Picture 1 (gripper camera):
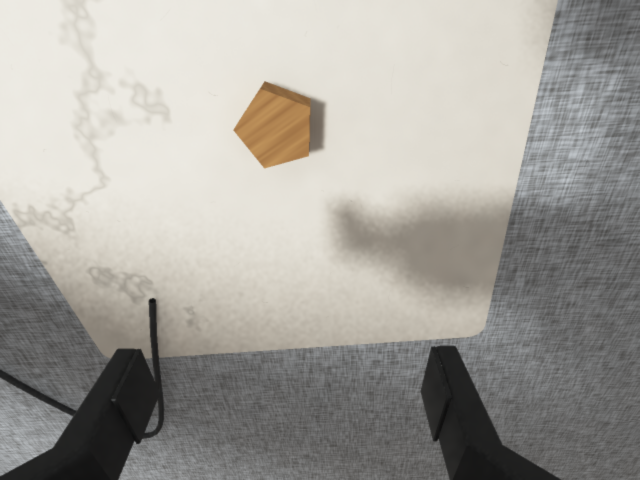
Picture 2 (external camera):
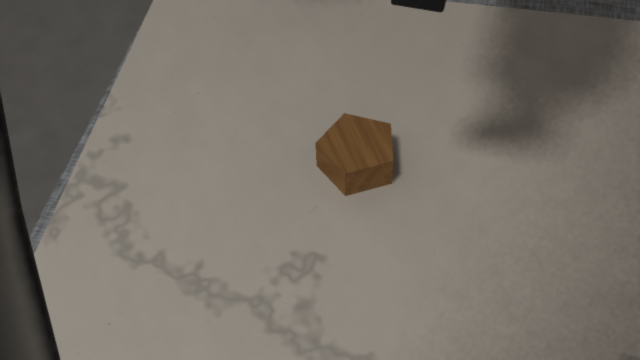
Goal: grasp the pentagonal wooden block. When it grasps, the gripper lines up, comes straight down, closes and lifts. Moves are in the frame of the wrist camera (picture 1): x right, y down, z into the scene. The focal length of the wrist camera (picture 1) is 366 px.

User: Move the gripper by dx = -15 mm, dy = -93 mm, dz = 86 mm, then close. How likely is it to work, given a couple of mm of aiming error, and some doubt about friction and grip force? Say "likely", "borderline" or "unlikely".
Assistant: borderline

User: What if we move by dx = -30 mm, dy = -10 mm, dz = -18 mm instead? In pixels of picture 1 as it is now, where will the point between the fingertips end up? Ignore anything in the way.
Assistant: (156, 354)

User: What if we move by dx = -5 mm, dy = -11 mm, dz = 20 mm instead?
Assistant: (279, 316)

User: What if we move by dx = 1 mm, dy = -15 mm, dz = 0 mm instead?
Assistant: (291, 318)

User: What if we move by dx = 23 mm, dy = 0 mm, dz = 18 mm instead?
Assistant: (361, 350)
